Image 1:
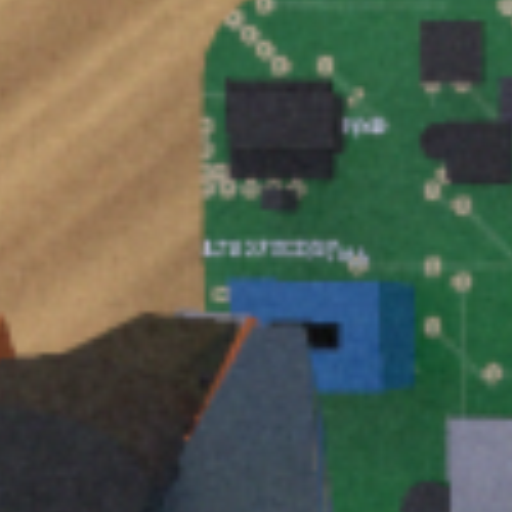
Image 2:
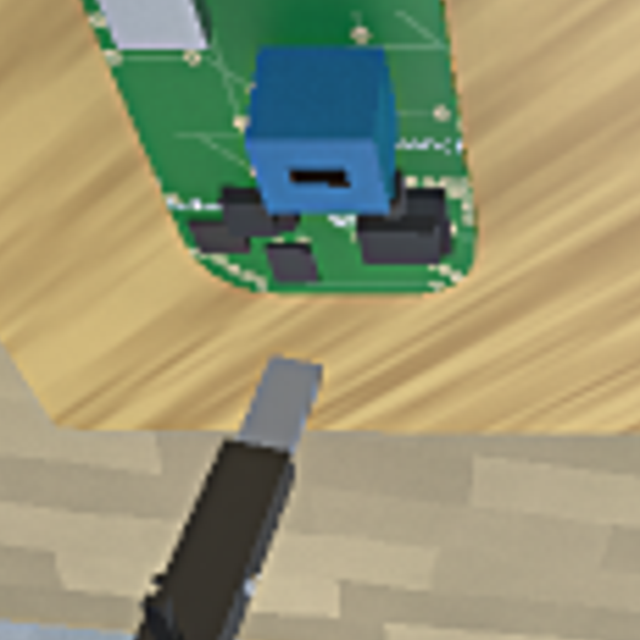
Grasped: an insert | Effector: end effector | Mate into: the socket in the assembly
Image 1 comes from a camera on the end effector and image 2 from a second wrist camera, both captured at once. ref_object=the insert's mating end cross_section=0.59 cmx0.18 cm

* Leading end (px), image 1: [215, 322]
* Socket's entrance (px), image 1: [304, 335]
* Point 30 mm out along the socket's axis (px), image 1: [202, 339]
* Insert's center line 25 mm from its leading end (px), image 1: [162, 361]
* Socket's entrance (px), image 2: [318, 176]
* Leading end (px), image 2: [298, 365]
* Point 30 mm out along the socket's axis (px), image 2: [291, 383]
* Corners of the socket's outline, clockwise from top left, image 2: [288, 168], [344, 168], [348, 185], [293, 184]
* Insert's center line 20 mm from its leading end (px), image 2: [242, 502]
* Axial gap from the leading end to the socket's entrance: 26.4 mm
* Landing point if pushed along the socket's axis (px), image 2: [321, 186]
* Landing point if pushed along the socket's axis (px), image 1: [304, 321]
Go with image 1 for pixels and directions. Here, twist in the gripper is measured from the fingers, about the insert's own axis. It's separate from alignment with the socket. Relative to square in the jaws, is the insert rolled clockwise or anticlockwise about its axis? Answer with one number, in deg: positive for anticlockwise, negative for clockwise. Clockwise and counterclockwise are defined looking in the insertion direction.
-5
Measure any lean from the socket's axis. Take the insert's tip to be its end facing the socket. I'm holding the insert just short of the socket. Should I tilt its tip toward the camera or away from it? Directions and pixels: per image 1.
Toward the camera.
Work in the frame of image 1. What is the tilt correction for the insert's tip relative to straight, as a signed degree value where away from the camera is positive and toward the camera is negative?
-9°
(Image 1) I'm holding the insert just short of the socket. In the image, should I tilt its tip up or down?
Down
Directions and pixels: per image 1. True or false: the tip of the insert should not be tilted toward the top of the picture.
True
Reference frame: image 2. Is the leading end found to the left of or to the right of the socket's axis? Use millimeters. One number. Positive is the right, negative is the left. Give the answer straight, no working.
0.5
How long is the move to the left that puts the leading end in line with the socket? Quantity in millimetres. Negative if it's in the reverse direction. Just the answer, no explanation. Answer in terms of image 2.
0.5
